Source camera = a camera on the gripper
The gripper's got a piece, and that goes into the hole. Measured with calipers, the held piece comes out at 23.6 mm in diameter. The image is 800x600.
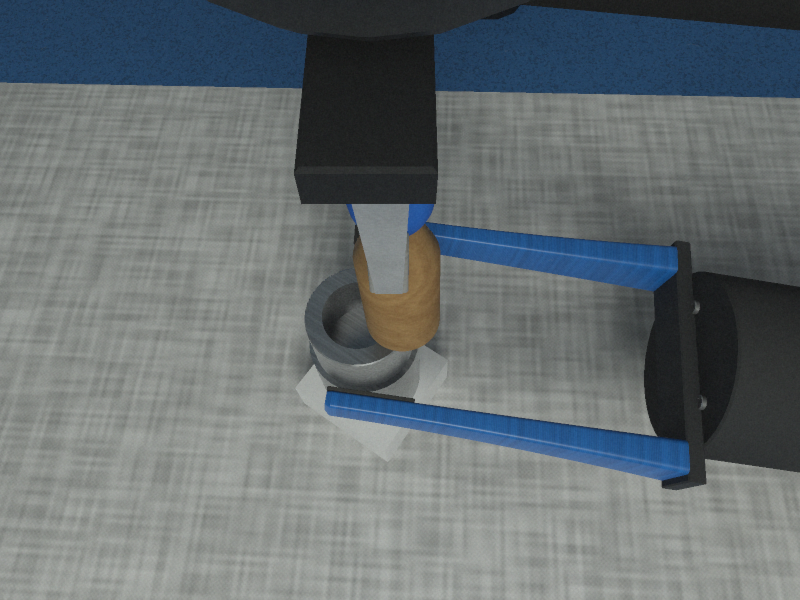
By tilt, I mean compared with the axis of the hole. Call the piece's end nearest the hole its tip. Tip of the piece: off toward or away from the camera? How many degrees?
Toward, 3.6°
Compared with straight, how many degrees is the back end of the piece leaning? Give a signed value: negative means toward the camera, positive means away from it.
+3.6°
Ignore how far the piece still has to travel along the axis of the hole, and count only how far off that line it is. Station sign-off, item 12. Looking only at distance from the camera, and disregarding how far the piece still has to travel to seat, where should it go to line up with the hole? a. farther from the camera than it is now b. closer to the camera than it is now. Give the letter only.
a
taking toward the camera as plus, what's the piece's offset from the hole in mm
+9 mm
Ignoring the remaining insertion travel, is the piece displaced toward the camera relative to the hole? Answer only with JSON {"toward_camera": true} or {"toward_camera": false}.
{"toward_camera": true}
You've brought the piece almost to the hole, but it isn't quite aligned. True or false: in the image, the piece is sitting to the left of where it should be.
False
